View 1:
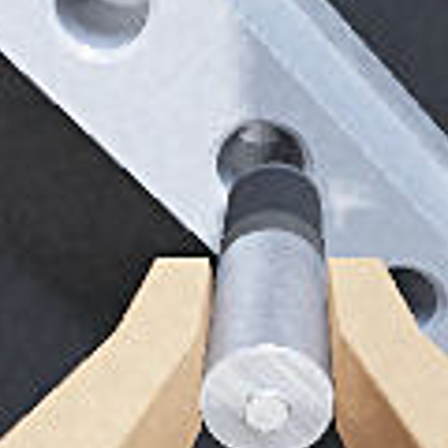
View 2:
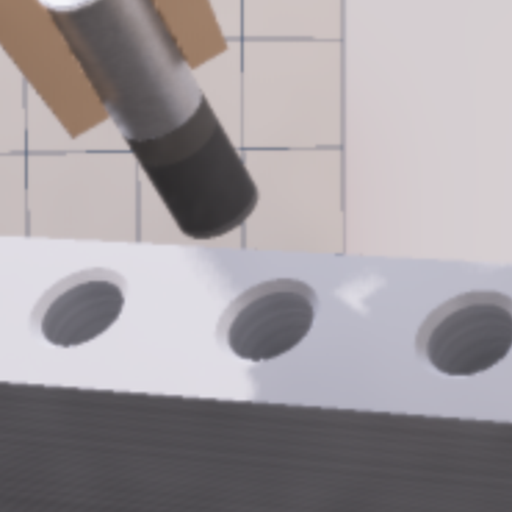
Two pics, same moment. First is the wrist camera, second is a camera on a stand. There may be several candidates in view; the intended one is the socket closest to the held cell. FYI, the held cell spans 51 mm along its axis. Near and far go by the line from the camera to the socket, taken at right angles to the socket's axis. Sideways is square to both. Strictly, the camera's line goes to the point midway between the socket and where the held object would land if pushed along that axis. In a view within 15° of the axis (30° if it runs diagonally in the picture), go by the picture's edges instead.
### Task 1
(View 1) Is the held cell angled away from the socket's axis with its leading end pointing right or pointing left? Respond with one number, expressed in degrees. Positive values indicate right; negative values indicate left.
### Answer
1
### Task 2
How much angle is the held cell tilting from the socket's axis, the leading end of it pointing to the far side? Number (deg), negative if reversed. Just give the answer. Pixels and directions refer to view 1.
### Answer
2
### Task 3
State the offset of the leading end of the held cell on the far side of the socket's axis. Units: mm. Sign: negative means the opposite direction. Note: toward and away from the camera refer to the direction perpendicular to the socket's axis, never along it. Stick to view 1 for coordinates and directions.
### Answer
-4
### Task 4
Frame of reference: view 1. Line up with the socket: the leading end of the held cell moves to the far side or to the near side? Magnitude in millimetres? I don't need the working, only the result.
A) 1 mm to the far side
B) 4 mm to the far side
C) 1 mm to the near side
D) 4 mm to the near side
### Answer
B
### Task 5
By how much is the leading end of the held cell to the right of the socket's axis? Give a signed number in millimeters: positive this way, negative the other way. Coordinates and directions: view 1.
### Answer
2
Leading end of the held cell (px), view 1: (274, 205)
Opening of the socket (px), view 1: (260, 168)
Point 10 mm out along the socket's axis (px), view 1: (259, 194)
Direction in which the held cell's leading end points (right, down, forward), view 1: [0.02, -0.43, 0.90]
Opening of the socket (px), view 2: (267, 319)
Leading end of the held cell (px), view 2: (219, 209)
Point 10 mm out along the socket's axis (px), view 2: (245, 280)
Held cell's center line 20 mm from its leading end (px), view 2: (167, 121)
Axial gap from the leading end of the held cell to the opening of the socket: 23 mm
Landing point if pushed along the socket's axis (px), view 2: (269, 299)
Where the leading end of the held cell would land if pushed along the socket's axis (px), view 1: (273, 147)
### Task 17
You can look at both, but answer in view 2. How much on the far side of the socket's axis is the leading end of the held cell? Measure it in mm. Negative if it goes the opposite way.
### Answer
4
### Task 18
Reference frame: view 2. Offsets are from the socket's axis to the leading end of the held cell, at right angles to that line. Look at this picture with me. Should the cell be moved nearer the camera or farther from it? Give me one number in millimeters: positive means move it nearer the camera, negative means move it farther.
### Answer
+4 mm
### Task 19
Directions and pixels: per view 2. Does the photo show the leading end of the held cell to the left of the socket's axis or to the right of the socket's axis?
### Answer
Right
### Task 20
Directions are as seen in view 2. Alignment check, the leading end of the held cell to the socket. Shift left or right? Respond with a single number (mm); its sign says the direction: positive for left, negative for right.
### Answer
2
